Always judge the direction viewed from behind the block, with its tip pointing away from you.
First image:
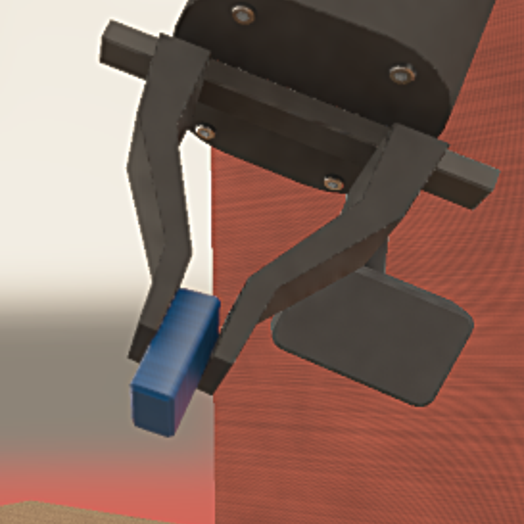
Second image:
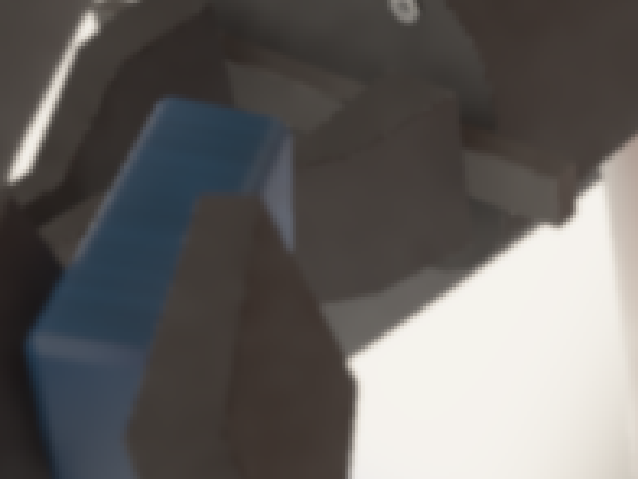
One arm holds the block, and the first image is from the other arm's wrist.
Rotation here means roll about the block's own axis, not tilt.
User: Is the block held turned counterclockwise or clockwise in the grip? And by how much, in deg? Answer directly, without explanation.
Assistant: Clockwise, 14°
